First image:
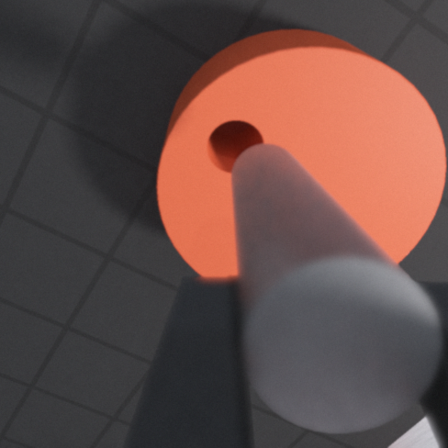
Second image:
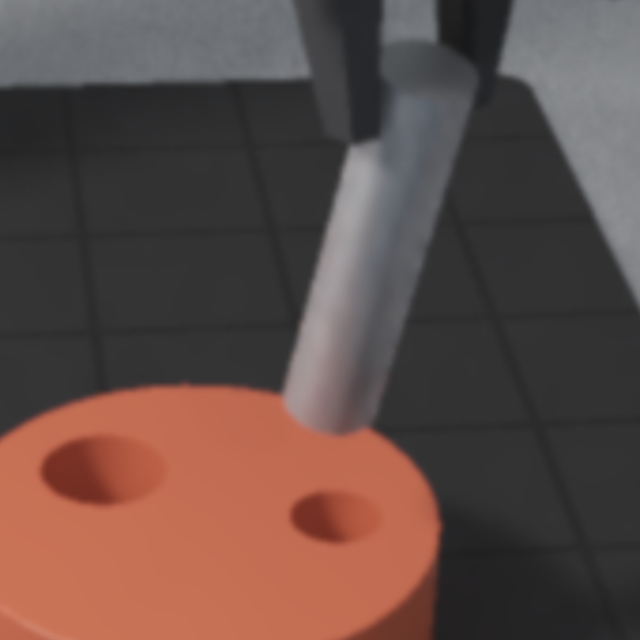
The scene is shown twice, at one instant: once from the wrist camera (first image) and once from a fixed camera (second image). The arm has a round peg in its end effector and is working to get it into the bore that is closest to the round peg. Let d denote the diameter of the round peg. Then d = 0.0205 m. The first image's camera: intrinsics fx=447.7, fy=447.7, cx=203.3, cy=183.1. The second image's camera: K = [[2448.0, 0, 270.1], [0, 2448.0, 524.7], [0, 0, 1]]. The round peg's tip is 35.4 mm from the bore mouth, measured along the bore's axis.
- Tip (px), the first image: (265, 177)
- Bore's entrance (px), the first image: (235, 147)
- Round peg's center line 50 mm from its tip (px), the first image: (289, 231)
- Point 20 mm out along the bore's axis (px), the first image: (238, 169)
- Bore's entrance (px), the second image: (335, 516)
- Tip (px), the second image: (329, 403)
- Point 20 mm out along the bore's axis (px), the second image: (339, 443)
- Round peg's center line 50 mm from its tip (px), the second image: (381, 225)
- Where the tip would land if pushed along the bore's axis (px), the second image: (323, 536)
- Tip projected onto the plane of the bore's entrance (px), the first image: (255, 136)

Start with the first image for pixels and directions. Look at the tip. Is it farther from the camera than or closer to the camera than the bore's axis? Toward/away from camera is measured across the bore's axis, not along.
Closer

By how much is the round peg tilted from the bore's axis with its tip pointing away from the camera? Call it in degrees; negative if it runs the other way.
14

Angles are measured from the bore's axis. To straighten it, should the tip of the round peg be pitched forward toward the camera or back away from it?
The tip should be pitched forward toward the camera.

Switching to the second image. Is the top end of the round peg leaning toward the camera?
Yes

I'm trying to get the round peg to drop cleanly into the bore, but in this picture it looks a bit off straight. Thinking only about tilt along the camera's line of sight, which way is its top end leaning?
Toward the camera
